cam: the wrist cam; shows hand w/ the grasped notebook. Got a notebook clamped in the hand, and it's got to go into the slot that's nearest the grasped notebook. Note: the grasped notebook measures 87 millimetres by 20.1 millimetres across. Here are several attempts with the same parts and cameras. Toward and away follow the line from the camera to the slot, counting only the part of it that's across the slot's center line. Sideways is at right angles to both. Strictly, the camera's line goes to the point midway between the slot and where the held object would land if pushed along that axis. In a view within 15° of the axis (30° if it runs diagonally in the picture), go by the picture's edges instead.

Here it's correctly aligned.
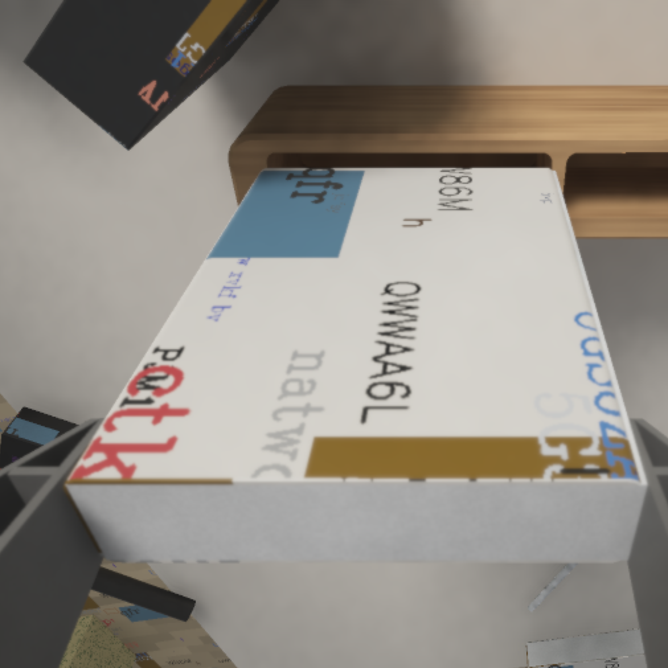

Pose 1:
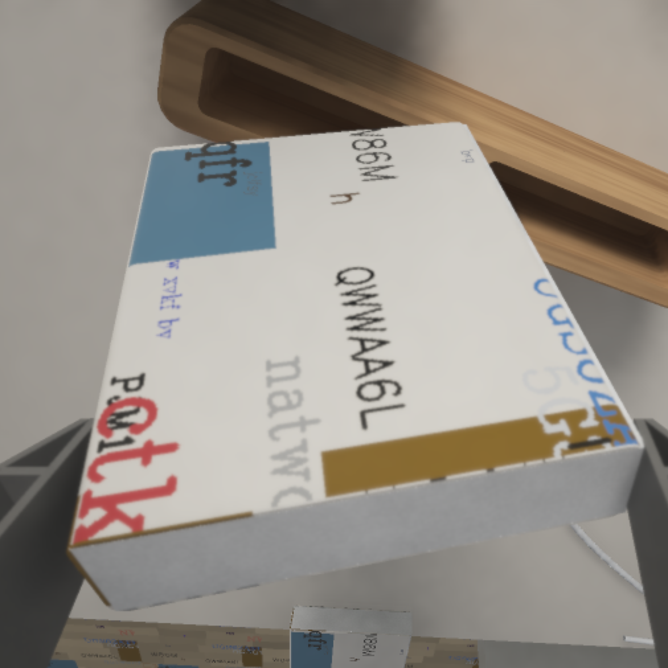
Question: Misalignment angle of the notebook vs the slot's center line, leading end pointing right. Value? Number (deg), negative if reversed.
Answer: -12

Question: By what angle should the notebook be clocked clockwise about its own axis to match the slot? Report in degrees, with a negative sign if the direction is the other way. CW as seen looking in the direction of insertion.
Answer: 23

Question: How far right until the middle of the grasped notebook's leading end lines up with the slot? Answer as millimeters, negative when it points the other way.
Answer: 3.6

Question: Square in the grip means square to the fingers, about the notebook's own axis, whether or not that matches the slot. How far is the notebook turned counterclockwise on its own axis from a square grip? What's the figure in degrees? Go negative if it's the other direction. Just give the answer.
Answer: -1
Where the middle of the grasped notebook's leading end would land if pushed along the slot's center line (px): [330, 130]

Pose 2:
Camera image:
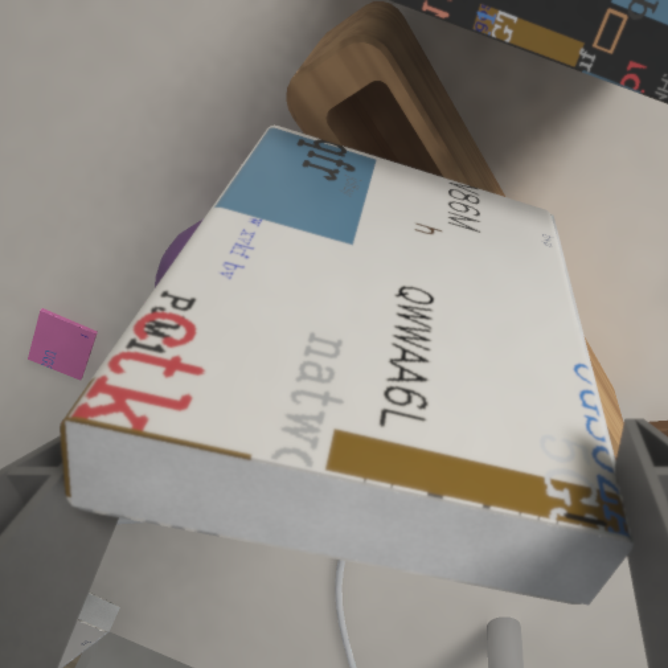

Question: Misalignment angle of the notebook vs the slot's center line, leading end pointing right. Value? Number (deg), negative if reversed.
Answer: 0

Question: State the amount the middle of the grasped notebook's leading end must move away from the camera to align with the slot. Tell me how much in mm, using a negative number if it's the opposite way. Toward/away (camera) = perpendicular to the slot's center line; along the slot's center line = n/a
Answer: 9.0

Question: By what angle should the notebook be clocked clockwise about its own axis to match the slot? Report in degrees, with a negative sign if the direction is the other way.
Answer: 42

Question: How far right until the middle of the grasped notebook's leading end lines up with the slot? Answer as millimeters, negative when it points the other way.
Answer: 8.3

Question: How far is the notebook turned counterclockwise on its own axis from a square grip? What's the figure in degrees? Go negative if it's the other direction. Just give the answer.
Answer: -18
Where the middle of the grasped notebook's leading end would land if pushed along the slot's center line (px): [409, 190]

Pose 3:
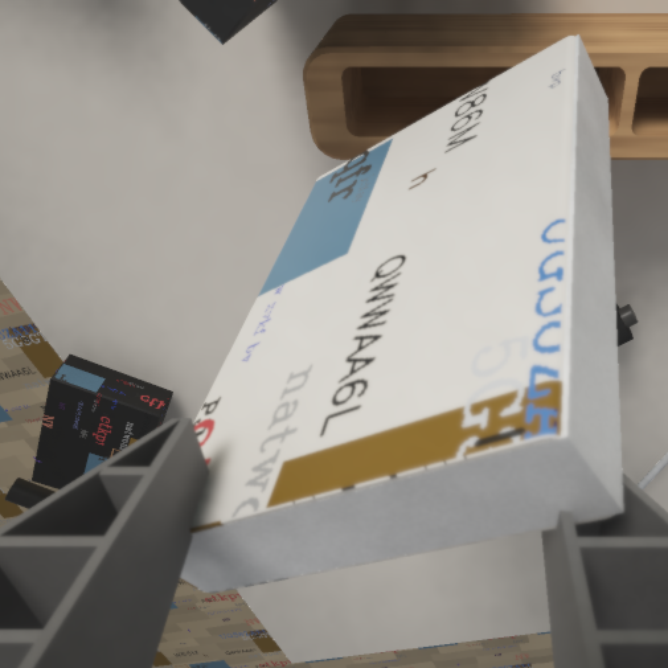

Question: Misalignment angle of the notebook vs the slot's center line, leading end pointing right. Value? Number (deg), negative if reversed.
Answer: 8

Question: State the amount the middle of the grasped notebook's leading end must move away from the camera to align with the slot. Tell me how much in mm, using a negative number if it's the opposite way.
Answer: -2.3

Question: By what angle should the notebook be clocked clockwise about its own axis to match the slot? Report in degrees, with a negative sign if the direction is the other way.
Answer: 31

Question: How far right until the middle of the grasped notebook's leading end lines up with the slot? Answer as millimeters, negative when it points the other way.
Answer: 10.3

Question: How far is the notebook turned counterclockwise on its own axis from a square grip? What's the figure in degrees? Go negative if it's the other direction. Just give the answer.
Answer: 32
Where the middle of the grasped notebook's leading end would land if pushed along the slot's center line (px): [450, 111]

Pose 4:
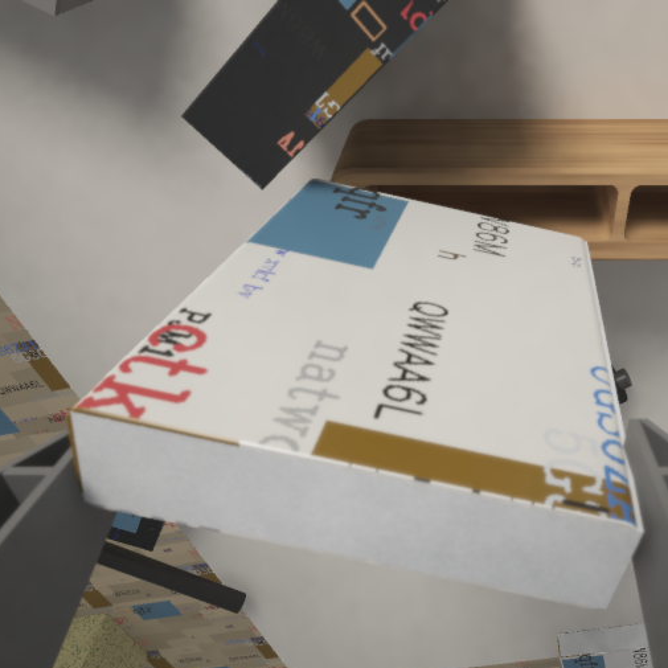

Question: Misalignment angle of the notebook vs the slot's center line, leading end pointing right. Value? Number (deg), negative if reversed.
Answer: 5

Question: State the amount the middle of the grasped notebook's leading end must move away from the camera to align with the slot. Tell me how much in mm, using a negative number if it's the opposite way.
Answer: 5.2

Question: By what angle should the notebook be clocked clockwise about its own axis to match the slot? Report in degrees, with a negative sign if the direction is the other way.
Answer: -11

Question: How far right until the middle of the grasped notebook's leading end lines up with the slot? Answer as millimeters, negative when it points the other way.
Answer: 15.6

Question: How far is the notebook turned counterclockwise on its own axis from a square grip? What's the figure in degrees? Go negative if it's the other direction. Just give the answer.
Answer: -11
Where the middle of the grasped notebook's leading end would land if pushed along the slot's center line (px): [444, 200]

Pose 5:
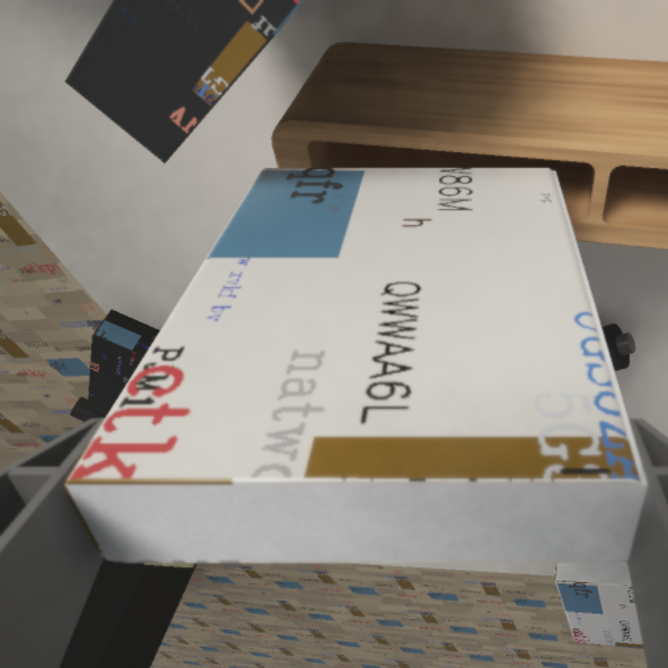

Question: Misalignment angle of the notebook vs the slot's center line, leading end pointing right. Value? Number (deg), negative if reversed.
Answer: -5

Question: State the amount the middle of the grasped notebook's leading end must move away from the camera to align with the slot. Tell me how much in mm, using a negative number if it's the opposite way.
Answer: -3.7

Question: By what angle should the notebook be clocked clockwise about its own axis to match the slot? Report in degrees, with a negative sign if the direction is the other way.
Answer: 0

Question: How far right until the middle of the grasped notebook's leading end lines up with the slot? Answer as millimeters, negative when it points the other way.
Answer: 9.5

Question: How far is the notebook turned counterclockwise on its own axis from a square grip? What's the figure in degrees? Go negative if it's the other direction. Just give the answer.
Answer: 0
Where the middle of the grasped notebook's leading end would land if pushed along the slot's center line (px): [416, 180]

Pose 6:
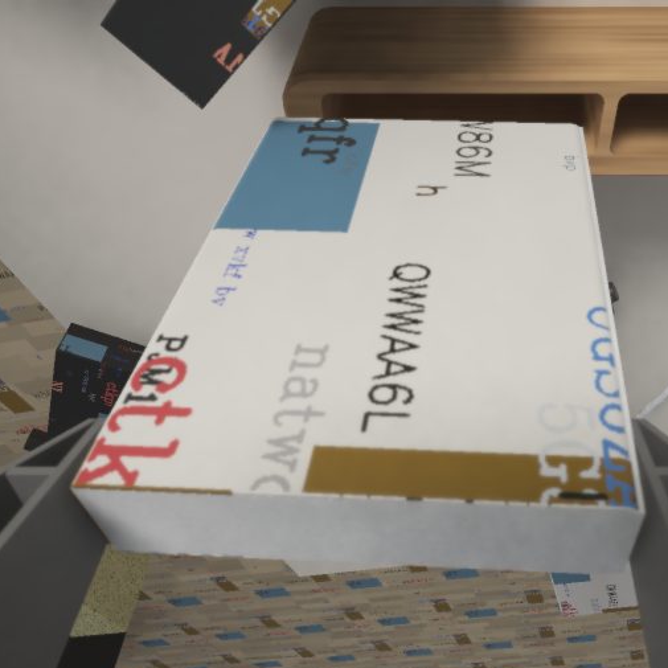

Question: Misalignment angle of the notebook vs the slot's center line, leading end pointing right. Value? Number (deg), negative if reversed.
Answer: 3

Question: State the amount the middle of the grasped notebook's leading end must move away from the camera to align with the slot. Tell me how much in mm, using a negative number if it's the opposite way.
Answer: 4.8

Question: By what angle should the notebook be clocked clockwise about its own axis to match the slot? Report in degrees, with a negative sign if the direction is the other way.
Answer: 0

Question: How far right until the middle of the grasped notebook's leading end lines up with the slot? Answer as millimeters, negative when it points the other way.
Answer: 10.8

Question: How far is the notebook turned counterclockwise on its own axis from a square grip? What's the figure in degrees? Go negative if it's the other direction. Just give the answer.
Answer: 0
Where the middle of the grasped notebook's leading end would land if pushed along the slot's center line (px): [428, 109]

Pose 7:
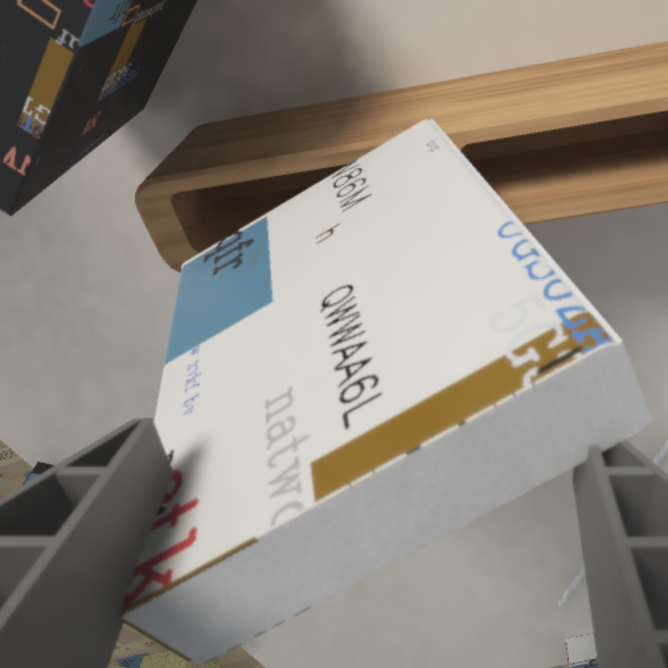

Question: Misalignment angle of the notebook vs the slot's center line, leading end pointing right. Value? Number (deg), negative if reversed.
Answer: -12

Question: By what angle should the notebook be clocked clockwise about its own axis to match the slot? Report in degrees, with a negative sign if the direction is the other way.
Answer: 16

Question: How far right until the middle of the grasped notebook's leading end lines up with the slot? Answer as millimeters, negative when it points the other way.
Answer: -4.0

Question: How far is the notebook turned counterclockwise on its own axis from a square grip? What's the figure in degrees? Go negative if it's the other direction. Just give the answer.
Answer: 26
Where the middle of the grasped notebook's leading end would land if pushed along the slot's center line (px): [326, 204]
